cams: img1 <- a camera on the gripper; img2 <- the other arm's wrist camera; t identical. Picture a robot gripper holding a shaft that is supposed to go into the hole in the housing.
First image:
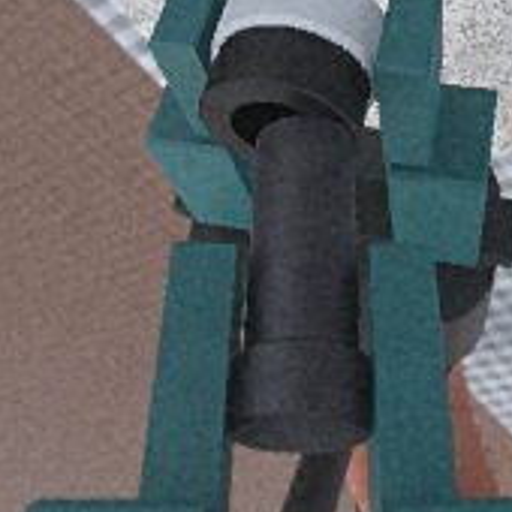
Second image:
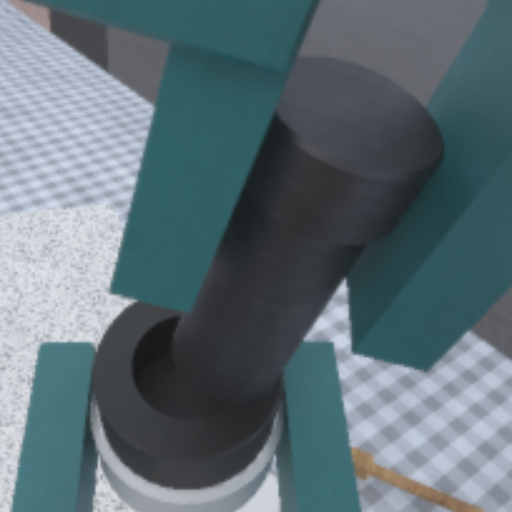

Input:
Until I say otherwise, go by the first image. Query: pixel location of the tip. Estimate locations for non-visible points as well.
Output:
(304, 144)
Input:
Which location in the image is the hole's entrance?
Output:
(277, 131)
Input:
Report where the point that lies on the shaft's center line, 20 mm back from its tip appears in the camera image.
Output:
(303, 260)
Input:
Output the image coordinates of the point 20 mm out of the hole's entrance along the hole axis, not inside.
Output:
(245, 243)
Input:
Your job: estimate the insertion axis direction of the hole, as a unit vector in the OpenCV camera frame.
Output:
[0.20, -0.80, 0.56]
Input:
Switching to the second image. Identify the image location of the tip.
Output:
(226, 352)
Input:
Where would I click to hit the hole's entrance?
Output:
(189, 363)
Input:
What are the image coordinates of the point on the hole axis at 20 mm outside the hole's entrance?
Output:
(191, 282)
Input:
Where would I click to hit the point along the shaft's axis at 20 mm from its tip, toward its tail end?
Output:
(272, 265)
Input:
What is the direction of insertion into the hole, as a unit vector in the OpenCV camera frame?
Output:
[-0.04, 0.68, 0.73]
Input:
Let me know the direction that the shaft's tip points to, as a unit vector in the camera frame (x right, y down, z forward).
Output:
[-0.25, 0.69, 0.67]
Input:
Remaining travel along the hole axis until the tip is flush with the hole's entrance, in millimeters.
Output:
2.2 mm
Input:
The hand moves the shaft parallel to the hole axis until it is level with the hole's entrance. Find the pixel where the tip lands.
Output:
(225, 360)
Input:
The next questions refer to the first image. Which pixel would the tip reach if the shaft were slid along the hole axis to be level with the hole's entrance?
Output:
(307, 133)
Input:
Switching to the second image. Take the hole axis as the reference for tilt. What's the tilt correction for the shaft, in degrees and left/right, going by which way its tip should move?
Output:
12° right
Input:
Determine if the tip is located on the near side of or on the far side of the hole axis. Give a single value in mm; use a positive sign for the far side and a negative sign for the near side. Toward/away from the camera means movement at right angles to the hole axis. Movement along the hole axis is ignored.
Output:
0.9
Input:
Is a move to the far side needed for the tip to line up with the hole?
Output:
no
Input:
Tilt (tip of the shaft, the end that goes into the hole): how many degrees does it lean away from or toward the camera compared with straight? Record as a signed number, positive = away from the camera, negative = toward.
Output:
-3°
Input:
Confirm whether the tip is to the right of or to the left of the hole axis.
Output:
right
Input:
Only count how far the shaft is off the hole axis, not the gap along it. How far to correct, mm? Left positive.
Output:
5.1 mm
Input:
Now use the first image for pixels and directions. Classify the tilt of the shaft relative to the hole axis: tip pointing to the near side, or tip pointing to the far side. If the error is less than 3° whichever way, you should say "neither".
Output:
far side
